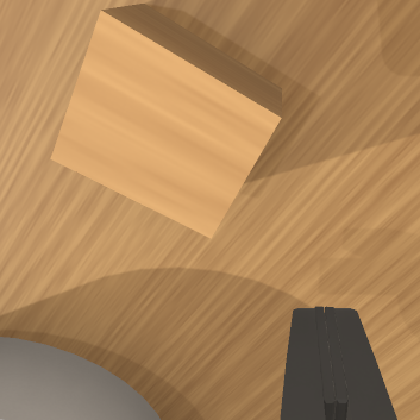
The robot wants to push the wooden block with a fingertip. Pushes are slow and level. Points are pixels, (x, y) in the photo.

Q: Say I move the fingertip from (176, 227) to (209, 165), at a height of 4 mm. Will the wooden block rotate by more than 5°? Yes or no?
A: Yes
